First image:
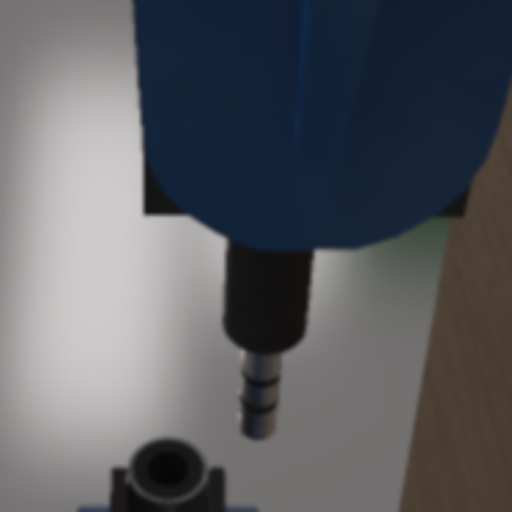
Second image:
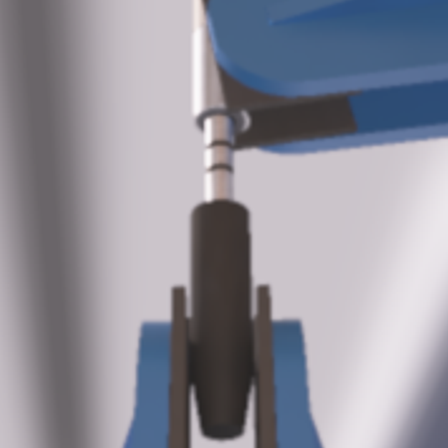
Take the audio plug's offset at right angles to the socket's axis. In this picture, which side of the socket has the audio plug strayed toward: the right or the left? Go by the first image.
It has strayed toward the right.

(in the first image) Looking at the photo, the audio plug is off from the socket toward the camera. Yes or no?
No

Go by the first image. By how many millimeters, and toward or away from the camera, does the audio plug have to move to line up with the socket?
0.7 mm toward the camera.
